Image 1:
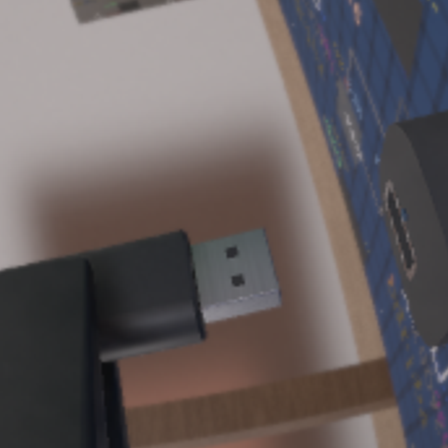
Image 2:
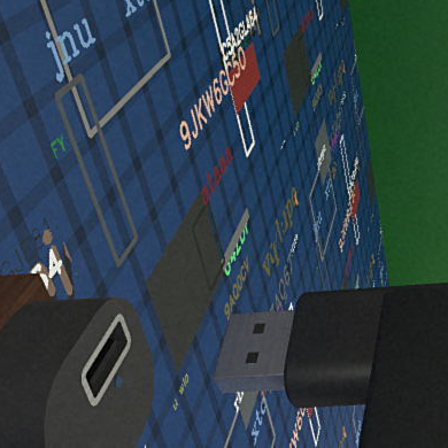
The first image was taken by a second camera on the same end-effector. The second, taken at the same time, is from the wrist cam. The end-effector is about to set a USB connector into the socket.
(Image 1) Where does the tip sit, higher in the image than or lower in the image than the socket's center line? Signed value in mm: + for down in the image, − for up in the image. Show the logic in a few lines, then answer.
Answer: Tip at (273, 265), socket at (400, 229)
Gap along the axis ≈ 20.4 mm
Pushed straight in, it lands at (400, 235)
Its miss has a component of 6.0 px down in the image
Scale that way ≈ 6.52 px/mm
Offset = 6.0 / 6.52 = 0.9 mm
So: +0.9

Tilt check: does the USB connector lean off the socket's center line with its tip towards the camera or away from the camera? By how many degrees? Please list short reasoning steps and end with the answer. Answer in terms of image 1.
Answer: If it were straight, the USB connector would be seen about 86° from end-on
It's seen about 88° from end-on
Its rear end leans 88 - 86 = 2° away from the camera, so its tip points towards the camera
So: towards, 2 degrees

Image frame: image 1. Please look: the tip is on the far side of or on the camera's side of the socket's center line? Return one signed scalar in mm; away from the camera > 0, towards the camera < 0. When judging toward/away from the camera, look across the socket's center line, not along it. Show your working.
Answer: Image 1: tip at (273, 265), socket at (400, 229)
Image 2: tip at (225, 352), socket at (107, 358)
Let g be the gap along the axis, d the offset away from image 1's camera, and s the offset downward in image 1
s ≈ 0.9 mm
In image 1 it looks 19.9 mm out along the axis: 0.97 g + 0.25 d = 19.9
In image 2 it looks 0.0 mm across the axis (down is positive): -0.92 d + 0.39 s = 0.0
Solving: g = 20.4 mm, d = 0.4 mm
So: +0.4

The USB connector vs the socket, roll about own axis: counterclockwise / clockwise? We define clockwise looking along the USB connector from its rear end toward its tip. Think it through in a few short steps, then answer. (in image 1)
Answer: Across its tip, its midline runs from (265, 235) to (281, 298)
Matched to the socket, that would run from (264, 230) to (281, 302)
So it's rolled about 14° counterclockwise
So: counterclockwise

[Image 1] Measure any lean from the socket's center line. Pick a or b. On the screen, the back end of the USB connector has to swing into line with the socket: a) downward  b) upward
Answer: b

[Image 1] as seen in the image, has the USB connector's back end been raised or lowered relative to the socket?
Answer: it's been lowered.
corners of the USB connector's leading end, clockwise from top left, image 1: (264, 226), (280, 290), (282, 305), (267, 243)
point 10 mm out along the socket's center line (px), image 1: (338, 244)
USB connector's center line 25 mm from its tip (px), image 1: (114, 301)
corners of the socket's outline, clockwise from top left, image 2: (119, 319), (127, 342), (94, 399), (84, 375)
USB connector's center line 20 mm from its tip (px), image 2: (346, 345)
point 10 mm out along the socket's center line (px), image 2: (166, 355)
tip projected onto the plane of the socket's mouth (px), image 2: (104, 358)
